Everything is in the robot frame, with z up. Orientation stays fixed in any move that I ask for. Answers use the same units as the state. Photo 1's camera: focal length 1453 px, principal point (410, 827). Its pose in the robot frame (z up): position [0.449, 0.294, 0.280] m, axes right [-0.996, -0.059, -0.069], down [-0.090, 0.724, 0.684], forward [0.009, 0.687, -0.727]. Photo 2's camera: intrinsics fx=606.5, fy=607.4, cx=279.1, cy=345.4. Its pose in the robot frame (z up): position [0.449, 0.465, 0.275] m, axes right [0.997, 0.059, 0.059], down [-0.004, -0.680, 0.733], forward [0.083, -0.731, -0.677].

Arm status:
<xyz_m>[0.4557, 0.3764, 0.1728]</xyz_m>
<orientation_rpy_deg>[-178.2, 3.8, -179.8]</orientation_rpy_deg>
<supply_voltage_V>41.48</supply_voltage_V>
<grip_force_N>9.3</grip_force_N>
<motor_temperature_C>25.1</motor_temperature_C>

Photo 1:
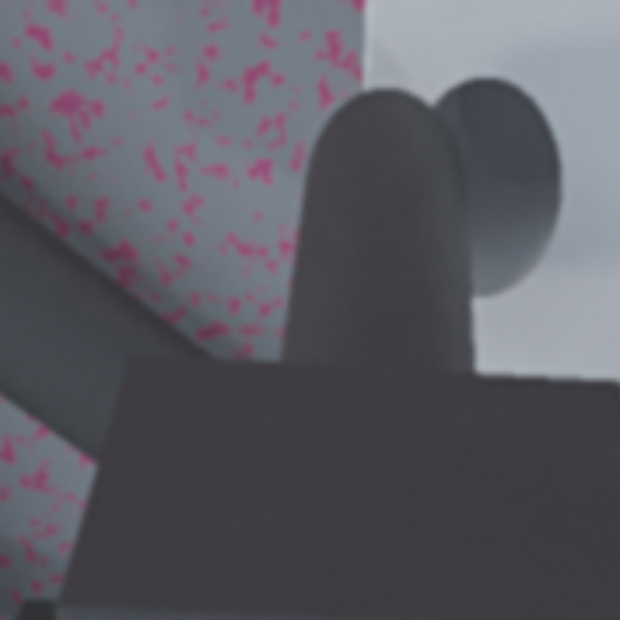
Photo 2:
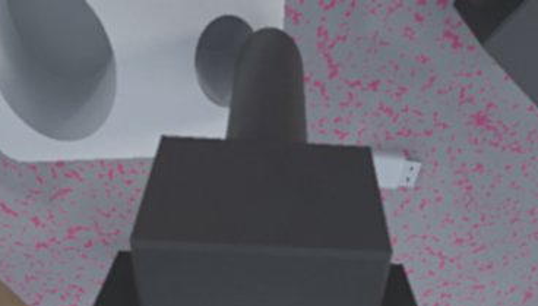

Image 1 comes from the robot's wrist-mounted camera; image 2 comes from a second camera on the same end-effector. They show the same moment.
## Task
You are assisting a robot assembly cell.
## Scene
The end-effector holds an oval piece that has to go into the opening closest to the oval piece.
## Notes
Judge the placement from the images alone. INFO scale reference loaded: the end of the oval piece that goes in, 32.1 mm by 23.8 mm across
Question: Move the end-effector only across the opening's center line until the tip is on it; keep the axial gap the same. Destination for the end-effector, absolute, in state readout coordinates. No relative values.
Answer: [0.4429, 0.3767, 0.1743]
